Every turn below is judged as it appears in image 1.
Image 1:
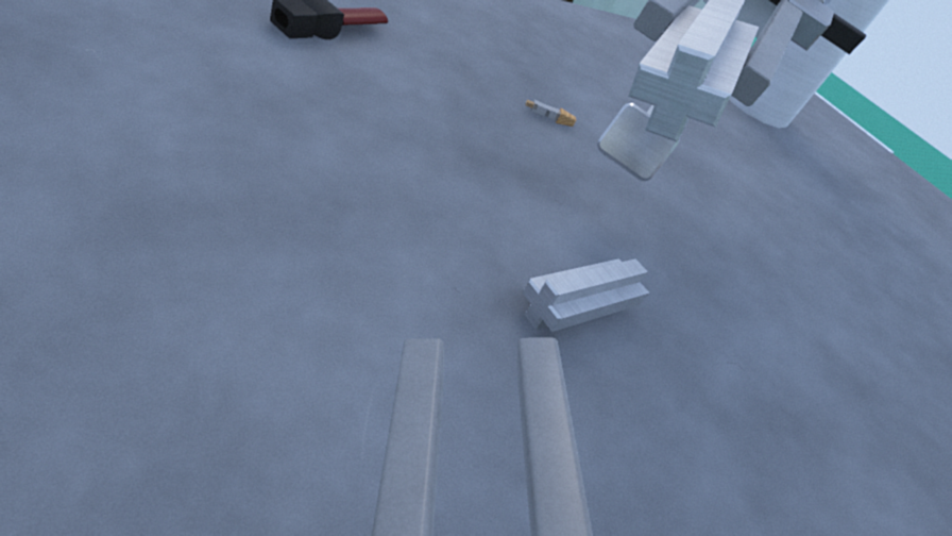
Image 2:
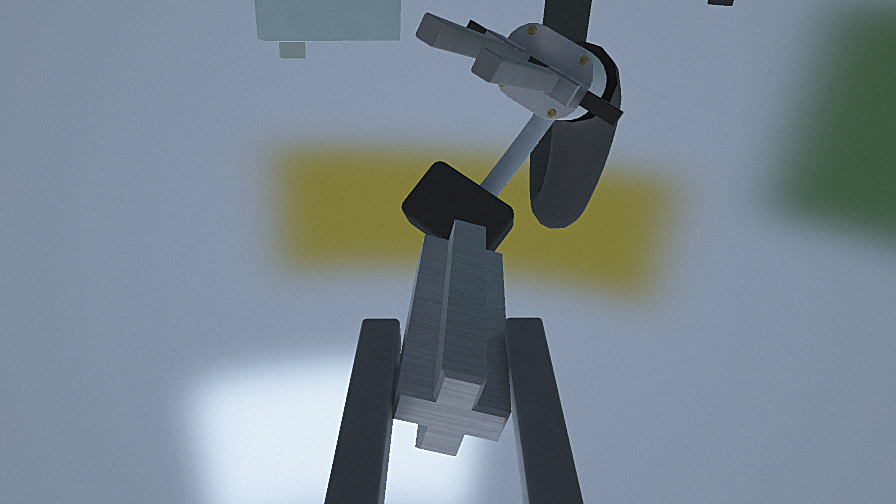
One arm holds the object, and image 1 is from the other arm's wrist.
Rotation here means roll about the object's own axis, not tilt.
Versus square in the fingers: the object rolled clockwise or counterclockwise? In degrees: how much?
Counterclockwise, 15°
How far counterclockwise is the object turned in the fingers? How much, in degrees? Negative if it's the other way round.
15
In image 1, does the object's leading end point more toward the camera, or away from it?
Toward
